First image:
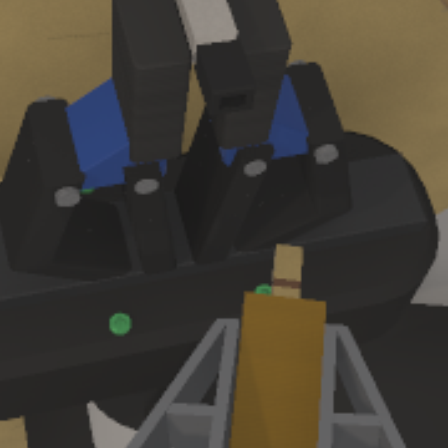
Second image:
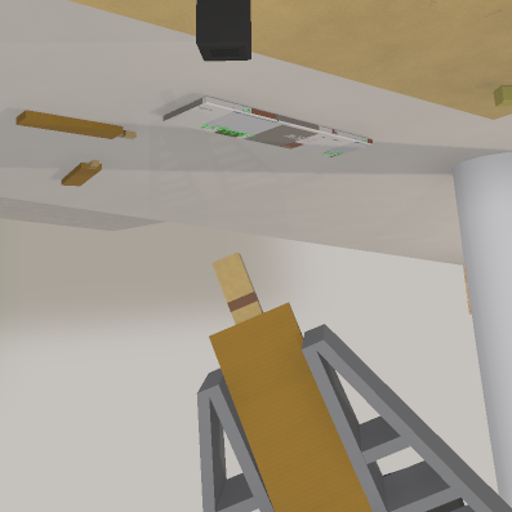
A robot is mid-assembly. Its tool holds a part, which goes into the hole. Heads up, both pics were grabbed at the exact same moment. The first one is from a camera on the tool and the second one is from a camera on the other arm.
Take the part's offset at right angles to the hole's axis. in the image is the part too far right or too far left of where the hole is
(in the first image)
too far right
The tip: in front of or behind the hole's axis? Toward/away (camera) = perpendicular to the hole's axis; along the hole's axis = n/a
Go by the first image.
in front
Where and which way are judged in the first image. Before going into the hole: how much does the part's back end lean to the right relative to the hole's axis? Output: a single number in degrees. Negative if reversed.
-19
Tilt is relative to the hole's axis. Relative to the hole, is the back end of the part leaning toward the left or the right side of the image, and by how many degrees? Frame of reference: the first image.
Toward the left side, 19 degrees
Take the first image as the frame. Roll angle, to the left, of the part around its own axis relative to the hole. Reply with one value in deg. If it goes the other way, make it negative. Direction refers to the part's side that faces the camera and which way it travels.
0
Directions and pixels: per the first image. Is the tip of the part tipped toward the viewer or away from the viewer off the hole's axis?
away
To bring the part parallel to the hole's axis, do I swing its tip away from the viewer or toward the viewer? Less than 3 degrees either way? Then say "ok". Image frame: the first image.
toward
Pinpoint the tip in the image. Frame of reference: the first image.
(288, 250)
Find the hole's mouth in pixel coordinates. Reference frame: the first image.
(232, 102)
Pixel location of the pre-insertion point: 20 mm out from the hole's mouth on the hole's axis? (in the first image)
(267, 204)
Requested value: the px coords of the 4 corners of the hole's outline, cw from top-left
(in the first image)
(221, 98), (246, 94), (244, 106), (219, 109)
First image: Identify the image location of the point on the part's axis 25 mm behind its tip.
(276, 404)
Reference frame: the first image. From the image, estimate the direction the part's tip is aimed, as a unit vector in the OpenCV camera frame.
[0.07, -0.85, 0.51]
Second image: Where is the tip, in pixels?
(226, 258)
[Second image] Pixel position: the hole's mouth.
(224, 53)
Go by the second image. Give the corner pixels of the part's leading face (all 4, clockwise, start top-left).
(211, 262), (237, 252), (240, 253), (214, 263)
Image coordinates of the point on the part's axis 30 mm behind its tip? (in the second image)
(308, 468)
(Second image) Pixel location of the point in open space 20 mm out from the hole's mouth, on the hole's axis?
(225, 186)
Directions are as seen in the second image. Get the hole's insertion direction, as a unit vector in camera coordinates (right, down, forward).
[-0.04, -0.98, 0.22]
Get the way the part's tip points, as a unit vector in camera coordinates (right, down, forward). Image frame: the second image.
[-0.39, -0.91, 0.17]
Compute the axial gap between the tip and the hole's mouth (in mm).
29.8 mm
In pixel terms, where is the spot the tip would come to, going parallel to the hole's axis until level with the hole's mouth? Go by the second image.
(225, 59)
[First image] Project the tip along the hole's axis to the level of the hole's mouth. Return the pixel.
(235, 93)
